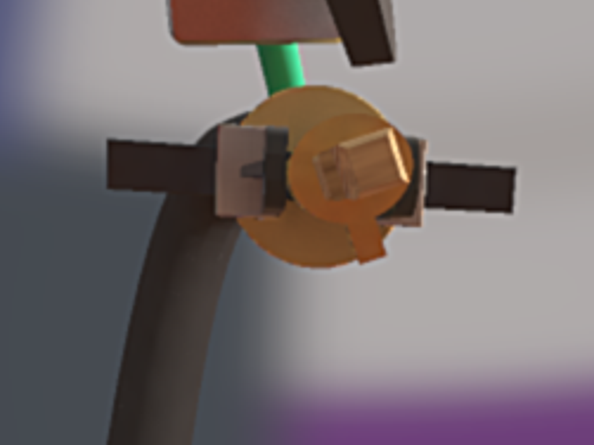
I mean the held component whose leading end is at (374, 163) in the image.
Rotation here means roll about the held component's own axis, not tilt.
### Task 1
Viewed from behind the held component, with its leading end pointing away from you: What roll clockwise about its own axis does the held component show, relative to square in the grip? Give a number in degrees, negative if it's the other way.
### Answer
21
